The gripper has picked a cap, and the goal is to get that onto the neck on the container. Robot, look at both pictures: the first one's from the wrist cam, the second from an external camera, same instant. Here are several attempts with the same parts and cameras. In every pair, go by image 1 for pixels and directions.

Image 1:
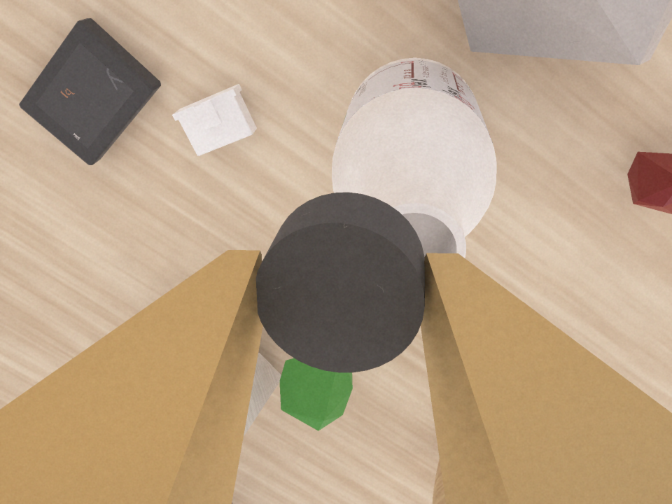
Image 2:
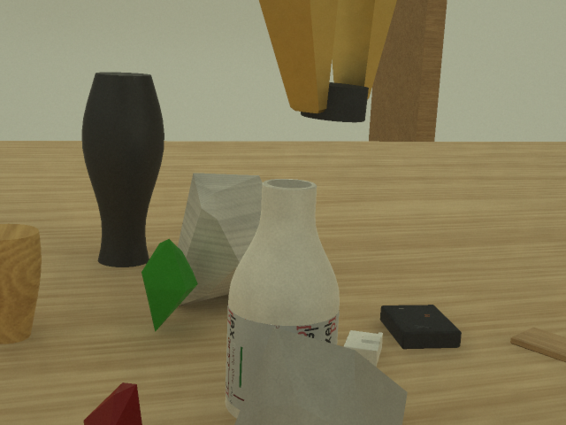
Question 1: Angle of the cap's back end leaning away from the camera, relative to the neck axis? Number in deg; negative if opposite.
-2
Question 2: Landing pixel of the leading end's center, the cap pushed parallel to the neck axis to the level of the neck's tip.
[359, 201]

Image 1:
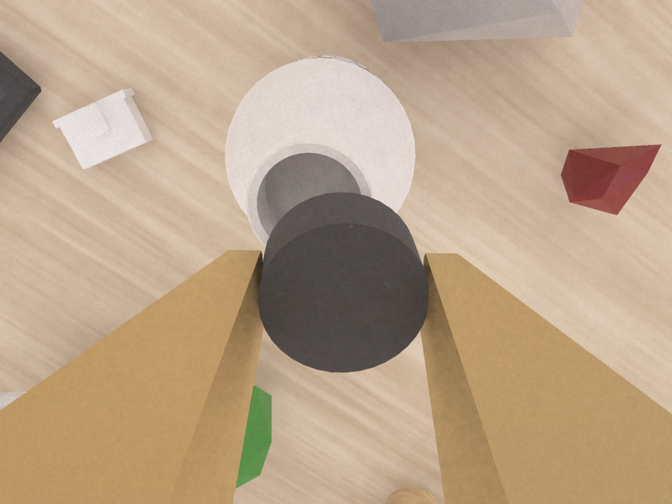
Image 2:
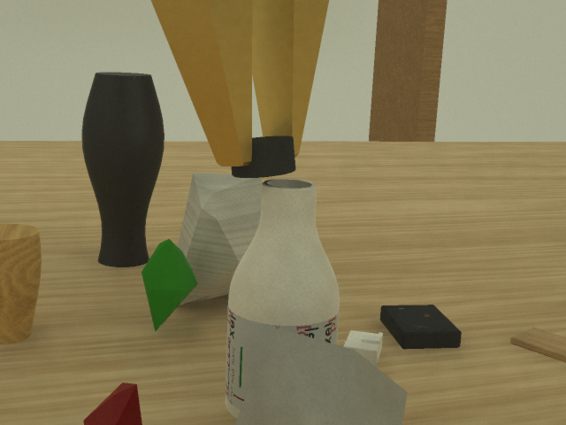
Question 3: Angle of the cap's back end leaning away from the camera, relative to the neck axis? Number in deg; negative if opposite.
+7
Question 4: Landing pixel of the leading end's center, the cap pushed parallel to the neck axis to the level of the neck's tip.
[340, 256]

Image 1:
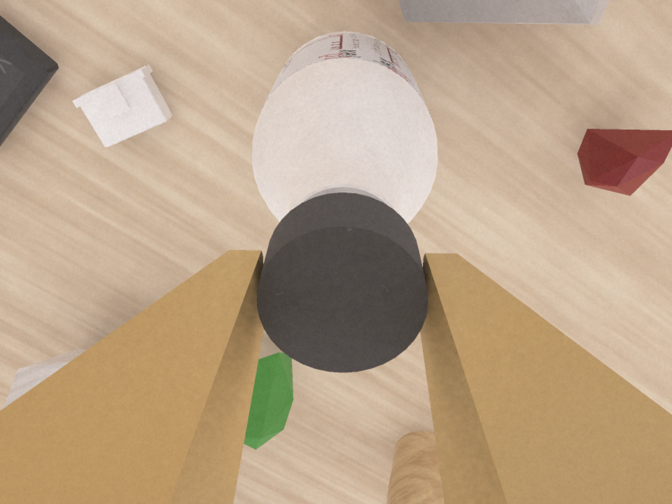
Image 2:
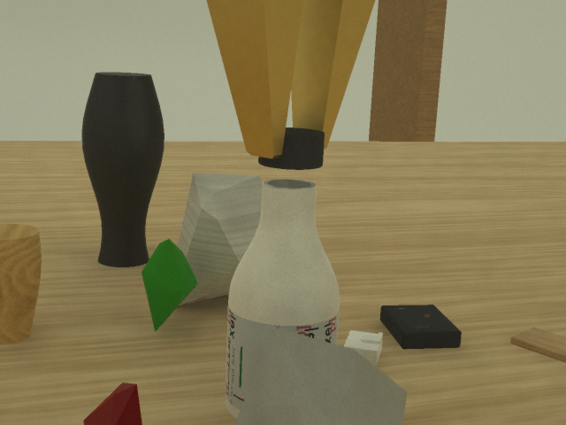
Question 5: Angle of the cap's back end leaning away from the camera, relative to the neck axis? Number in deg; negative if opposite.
0
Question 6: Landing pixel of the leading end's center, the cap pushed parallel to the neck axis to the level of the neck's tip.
[343, 241]

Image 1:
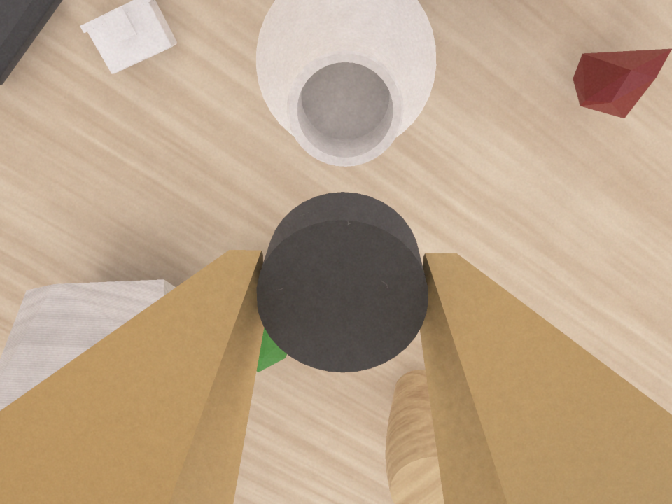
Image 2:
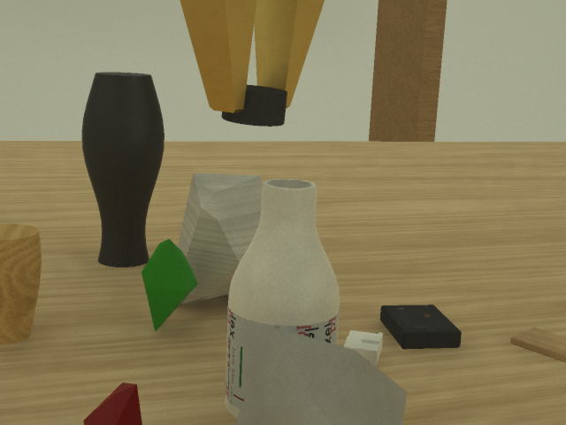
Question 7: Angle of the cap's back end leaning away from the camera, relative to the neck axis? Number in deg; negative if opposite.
-4
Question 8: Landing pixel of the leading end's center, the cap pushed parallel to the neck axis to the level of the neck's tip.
[344, 209]
